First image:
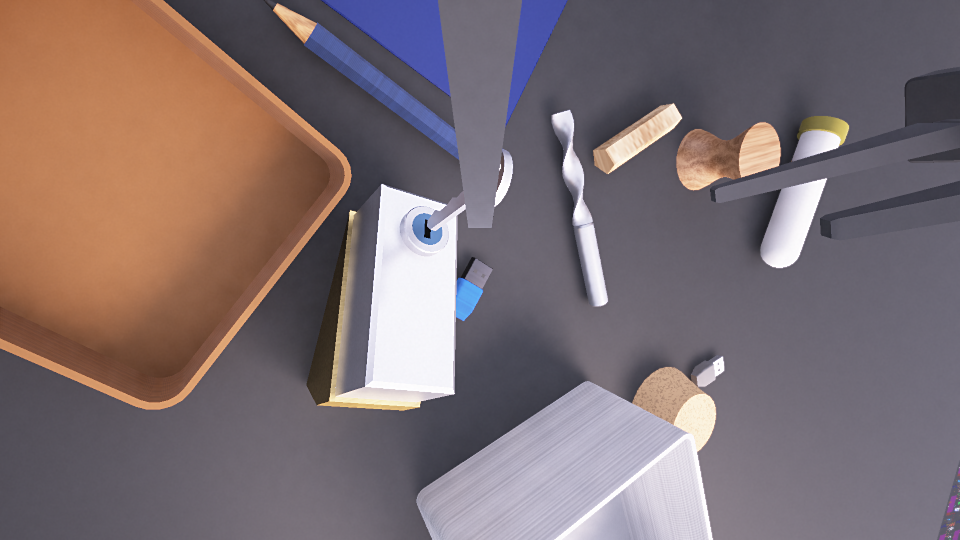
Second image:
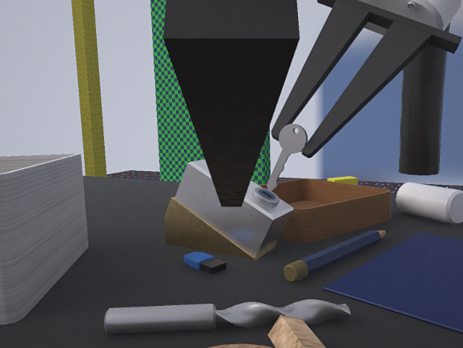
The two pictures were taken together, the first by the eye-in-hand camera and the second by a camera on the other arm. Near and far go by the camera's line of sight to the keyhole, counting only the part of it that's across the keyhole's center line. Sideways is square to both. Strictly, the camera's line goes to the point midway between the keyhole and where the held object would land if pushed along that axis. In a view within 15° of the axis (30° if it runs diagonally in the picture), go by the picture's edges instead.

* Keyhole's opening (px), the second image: (267, 194)
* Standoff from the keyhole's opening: 3 mm
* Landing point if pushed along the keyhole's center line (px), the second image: (268, 194)
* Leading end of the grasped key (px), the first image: (429, 224)
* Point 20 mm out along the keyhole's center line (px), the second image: (278, 169)
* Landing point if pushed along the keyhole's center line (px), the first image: (425, 227)
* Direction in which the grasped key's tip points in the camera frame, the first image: [-0.55, 0.29, 0.79]
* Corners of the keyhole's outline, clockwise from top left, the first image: (424, 219), (431, 220), (430, 238), (424, 237)
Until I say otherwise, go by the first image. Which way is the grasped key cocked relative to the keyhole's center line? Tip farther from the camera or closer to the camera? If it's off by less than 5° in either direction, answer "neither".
neither
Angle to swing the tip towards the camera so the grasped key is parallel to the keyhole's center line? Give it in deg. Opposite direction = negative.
1
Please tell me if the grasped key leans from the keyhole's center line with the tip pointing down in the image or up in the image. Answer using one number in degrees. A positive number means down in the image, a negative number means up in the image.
-1
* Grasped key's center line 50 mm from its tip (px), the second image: (298, 126)
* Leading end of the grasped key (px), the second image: (269, 191)
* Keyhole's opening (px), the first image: (427, 229)
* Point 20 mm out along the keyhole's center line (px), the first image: (453, 208)
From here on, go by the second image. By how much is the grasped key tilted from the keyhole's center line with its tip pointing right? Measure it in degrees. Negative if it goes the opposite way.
1
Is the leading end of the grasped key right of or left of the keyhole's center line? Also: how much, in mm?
Right, 1 mm
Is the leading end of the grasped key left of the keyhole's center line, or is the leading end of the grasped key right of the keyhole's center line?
Right
